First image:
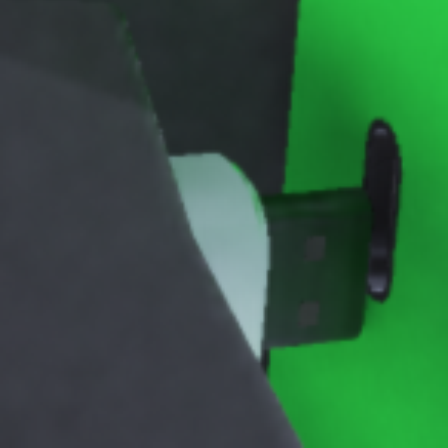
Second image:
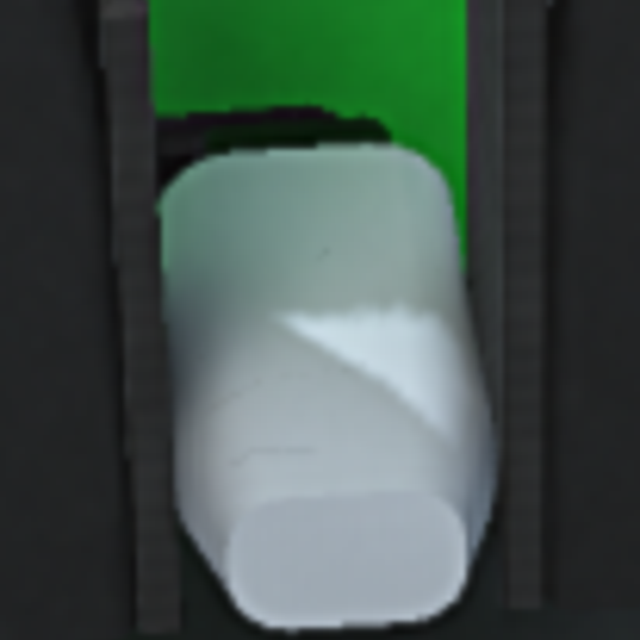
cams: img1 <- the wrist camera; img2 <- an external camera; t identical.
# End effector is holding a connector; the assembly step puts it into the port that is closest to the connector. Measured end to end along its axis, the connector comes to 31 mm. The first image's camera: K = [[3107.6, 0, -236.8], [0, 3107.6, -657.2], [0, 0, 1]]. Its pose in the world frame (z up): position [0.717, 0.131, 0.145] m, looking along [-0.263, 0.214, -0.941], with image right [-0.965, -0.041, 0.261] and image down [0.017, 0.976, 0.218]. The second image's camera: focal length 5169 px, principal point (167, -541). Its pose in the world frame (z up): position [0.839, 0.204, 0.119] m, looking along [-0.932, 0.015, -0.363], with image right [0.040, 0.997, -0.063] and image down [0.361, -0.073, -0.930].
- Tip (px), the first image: (360, 262)
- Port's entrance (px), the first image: (379, 210)
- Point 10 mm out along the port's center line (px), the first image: (199, 228)
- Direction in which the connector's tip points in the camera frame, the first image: [0.96, -0.02, 0.26]
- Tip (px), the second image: (293, 143)
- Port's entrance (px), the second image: (237, 151)
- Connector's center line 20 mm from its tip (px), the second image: (326, 395)
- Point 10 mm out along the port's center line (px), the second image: (250, 271)
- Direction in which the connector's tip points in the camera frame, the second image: [-0.04, -0.36, 0.93]
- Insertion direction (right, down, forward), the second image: [-0.04, -0.36, 0.93]
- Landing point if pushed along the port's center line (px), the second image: (291, 129)
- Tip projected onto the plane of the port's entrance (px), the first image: (383, 260)
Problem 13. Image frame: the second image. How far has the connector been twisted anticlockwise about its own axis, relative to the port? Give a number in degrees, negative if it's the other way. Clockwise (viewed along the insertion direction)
-1
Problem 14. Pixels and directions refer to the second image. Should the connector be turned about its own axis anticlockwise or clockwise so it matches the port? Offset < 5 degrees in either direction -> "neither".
neither
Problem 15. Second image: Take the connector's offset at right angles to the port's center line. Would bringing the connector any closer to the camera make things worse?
Yes
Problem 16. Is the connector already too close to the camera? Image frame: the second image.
Yes
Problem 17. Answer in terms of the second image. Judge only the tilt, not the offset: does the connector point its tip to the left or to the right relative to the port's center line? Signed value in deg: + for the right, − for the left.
0
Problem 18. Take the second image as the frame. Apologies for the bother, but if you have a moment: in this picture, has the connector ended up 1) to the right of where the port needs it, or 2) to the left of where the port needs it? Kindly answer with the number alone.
1
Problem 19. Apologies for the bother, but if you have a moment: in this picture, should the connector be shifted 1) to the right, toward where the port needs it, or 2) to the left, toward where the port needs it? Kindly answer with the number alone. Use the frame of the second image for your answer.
2
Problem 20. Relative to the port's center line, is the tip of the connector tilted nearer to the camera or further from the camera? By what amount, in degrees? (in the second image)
0 degrees
